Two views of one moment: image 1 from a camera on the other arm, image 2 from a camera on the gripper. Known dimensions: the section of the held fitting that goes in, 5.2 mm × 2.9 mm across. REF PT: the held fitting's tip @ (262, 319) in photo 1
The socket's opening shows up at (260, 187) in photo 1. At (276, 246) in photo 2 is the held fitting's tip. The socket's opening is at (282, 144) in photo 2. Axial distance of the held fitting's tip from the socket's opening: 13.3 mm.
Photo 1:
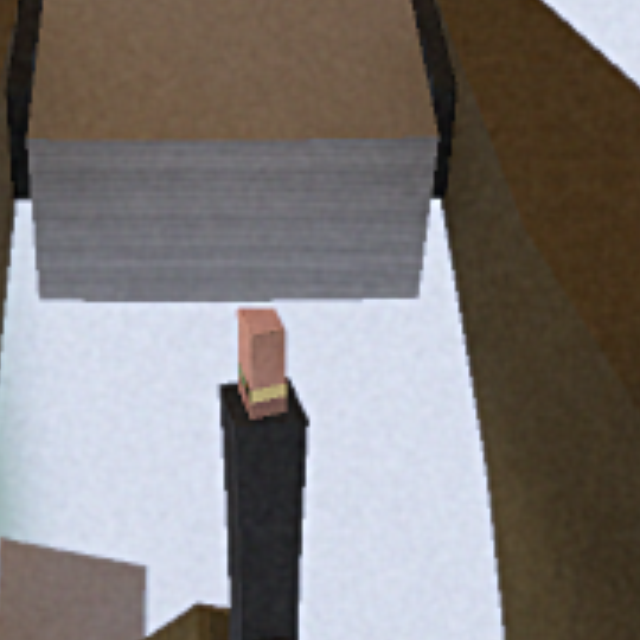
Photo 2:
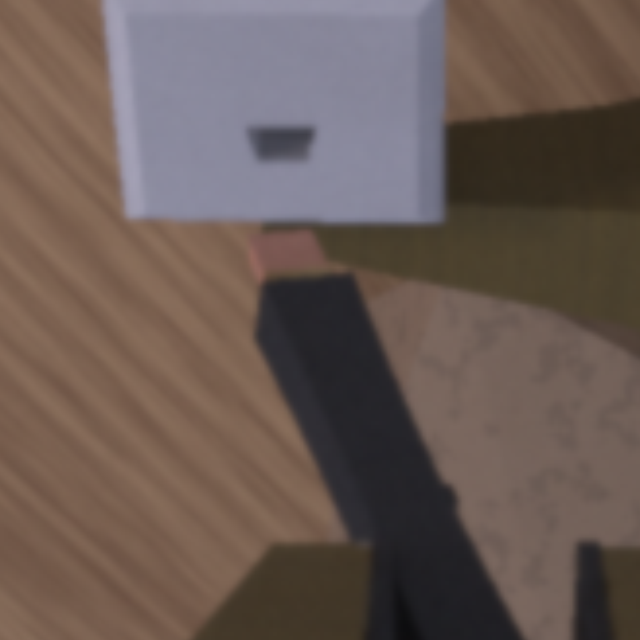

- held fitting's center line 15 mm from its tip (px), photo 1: (263, 482)
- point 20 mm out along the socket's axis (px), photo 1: (252, 371)
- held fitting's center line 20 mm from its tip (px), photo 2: (353, 417)
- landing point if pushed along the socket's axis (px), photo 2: (289, 149)
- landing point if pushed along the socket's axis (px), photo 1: (268, 192)
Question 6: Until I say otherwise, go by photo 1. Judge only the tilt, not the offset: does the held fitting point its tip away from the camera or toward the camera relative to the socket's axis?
away
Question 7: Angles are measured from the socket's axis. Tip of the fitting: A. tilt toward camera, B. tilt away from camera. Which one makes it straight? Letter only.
A
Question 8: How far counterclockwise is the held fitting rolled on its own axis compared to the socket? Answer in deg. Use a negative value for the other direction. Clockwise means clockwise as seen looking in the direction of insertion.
-9
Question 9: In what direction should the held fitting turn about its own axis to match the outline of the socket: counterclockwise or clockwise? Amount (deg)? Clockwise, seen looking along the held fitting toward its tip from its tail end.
counterclockwise, 9 deg
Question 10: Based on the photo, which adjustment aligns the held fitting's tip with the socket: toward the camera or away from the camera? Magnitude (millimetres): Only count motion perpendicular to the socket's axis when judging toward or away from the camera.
away, 0.6 mm
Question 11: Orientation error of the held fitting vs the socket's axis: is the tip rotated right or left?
left
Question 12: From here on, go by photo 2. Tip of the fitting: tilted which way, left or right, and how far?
20° to the left
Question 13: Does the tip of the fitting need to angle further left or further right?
Further right
